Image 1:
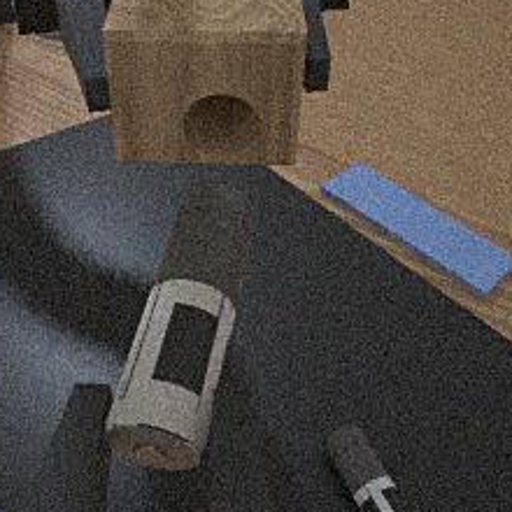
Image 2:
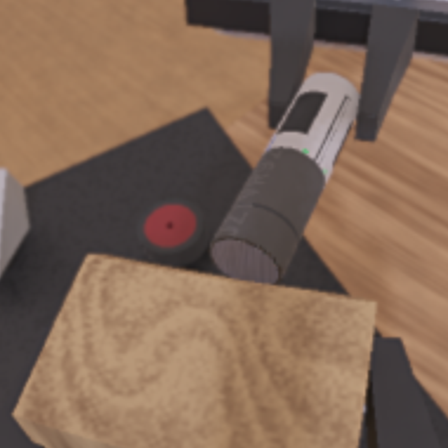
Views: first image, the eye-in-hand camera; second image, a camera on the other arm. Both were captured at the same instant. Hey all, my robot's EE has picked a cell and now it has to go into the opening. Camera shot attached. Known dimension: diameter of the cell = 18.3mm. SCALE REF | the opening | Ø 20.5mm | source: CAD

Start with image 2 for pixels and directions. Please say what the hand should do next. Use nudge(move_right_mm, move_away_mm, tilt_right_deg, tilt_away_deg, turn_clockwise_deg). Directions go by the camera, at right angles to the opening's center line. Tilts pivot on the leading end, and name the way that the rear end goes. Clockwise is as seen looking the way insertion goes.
nudge(-0.9, -4.9, -10, 2, 0)

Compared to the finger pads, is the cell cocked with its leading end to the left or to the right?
left
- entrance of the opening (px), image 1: (221, 125)
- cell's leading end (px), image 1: (220, 206)
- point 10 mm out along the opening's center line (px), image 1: (220, 149)
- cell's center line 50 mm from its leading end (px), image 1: (170, 381)
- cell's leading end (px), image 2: (244, 264)
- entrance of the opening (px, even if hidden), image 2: (216, 346)
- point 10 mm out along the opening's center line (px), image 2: (228, 306)
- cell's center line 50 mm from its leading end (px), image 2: (314, 129)
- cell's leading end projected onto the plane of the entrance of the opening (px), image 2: (217, 358)
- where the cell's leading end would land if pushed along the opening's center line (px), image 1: (221, 140)
